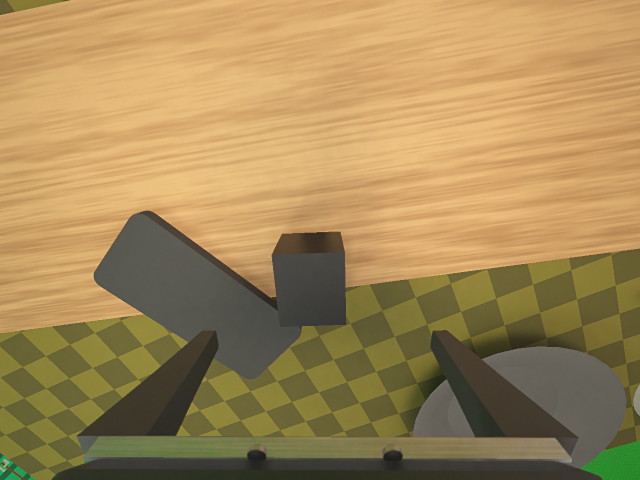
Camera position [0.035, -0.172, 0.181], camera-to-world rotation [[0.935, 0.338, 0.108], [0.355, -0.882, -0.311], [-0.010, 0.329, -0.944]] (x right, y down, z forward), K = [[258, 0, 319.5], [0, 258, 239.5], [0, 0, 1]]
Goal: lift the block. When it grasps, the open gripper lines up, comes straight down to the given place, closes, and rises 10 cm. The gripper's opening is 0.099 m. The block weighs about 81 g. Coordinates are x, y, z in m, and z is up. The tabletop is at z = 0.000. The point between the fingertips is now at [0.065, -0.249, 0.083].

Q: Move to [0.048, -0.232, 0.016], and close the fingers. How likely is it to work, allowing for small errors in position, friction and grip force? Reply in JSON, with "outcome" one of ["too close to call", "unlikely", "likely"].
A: {"outcome": "likely"}

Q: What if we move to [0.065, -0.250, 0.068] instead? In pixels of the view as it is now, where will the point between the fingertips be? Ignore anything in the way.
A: [323, 320]

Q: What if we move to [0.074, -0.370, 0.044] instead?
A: [276, 428]

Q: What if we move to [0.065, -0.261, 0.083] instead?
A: [314, 357]

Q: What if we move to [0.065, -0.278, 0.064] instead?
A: [303, 355]

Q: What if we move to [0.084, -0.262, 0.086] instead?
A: [349, 376]

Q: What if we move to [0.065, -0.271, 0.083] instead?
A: [307, 373]

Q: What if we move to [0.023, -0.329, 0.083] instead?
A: [198, 429]
